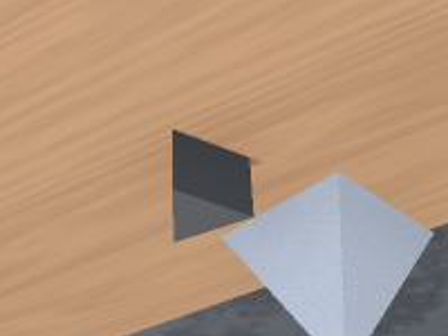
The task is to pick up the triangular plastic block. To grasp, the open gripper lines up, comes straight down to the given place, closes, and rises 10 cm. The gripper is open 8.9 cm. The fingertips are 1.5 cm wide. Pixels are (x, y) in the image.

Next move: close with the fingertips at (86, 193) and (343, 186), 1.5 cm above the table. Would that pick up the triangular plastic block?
Yes
